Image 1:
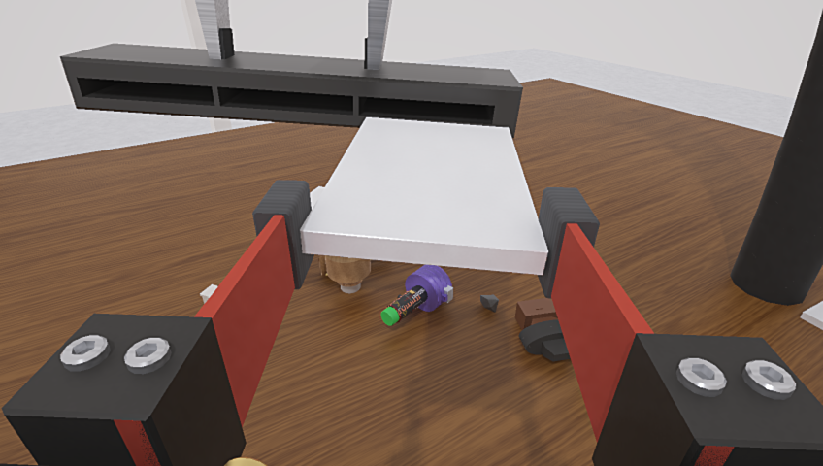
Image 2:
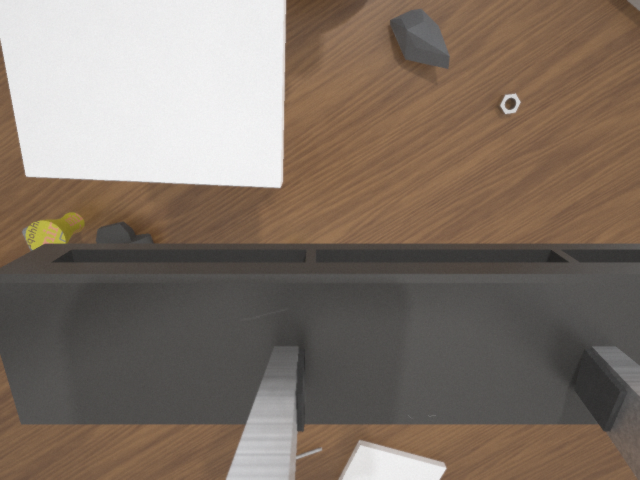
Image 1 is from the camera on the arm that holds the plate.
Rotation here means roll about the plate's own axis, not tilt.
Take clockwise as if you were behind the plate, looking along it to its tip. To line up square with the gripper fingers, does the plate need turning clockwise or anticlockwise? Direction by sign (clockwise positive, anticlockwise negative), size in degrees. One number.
-2
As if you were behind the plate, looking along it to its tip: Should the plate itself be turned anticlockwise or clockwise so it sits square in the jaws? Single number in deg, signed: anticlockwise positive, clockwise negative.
2
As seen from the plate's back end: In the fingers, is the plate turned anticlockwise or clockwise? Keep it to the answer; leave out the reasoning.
Clockwise
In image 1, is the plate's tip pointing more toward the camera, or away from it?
Away
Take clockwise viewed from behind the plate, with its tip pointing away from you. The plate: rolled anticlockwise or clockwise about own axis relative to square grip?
Clockwise
